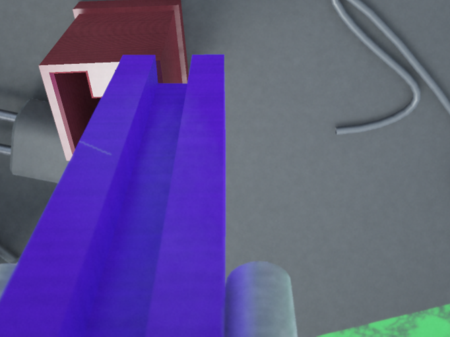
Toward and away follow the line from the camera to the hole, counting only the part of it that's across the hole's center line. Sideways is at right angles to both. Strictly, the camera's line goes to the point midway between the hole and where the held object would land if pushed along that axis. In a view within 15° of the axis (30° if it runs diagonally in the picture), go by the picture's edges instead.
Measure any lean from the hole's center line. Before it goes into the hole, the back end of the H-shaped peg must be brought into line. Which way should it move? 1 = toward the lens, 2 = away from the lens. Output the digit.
2
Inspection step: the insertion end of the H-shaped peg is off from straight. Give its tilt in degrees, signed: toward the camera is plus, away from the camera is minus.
-2°
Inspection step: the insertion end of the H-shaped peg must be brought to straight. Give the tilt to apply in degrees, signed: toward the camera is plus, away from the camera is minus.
2°
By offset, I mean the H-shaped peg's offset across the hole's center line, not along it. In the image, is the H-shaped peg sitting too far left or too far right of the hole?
Right
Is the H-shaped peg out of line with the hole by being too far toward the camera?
Yes
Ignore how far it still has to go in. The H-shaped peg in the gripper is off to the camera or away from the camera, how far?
To the camera, 16 mm.
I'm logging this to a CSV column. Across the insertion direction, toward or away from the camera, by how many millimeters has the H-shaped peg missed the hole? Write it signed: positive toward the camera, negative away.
16
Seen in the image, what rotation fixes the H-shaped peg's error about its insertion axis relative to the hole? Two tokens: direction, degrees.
anticlockwise 2
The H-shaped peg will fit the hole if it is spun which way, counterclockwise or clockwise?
counterclockwise
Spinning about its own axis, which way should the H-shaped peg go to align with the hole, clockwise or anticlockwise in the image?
It should go anticlockwise.
